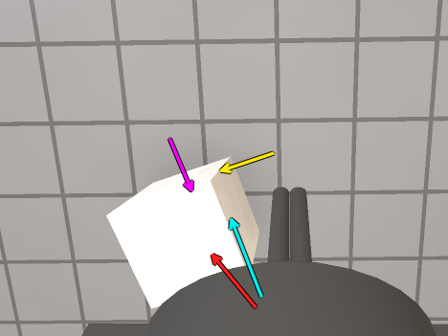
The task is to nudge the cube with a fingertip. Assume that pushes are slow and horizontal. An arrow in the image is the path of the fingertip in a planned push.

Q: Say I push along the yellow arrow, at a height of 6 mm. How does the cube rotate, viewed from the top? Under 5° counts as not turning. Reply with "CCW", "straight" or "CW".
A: CCW
